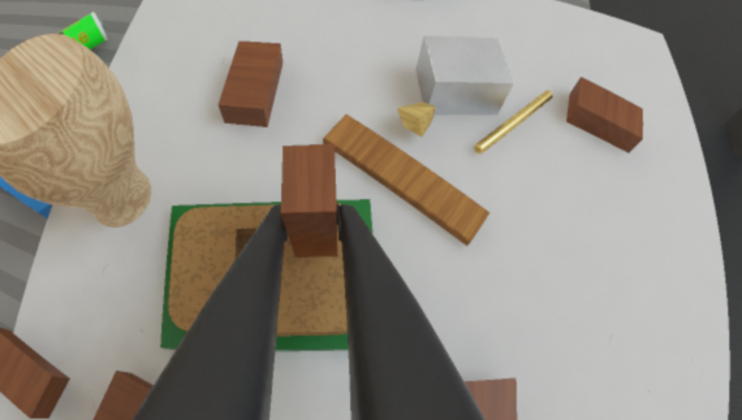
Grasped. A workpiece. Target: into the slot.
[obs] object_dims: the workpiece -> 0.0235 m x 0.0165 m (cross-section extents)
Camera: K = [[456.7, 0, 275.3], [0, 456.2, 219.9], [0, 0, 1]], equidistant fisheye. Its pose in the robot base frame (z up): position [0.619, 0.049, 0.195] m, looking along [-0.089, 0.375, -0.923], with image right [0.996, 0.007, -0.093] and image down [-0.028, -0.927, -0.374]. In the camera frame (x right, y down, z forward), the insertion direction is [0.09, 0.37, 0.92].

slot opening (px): (255, 255)
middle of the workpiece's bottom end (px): (316, 228)
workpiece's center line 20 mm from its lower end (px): (313, 209)
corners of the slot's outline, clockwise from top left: (236, 228), (276, 227), (275, 283), (234, 283)
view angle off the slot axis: 19 degrees
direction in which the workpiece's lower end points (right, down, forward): [0.14, 0.37, 0.92]
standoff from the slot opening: 9.4 mm
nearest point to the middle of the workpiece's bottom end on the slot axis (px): (252, 248)
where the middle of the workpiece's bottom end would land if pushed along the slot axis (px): (316, 236)
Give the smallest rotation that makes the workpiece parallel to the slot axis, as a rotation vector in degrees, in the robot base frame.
[0, 3, 0]
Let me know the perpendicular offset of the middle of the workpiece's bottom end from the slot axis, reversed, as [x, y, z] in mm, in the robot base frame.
[-25.4, -7.4, 0.0]
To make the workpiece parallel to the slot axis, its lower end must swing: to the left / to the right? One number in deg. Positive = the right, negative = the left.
-3
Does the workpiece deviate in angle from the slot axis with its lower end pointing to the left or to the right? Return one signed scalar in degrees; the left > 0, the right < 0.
-3
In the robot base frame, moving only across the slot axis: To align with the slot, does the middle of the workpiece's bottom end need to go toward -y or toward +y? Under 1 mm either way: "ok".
-y
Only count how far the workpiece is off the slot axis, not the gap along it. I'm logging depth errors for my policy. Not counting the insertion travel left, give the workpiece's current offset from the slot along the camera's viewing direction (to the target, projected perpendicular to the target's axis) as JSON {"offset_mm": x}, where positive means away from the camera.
{"offset_mm": 2.1}
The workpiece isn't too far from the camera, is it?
Yes, it is.
